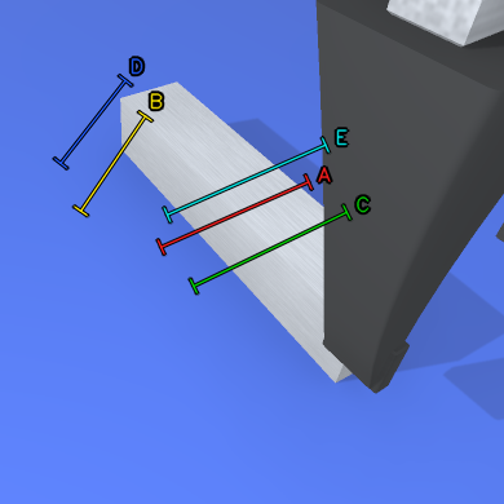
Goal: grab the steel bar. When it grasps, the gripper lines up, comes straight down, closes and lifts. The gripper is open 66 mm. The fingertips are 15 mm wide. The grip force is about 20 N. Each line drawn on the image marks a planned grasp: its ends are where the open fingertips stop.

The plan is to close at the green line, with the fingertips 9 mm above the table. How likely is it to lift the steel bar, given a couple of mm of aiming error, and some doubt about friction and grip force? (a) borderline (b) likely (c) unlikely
b
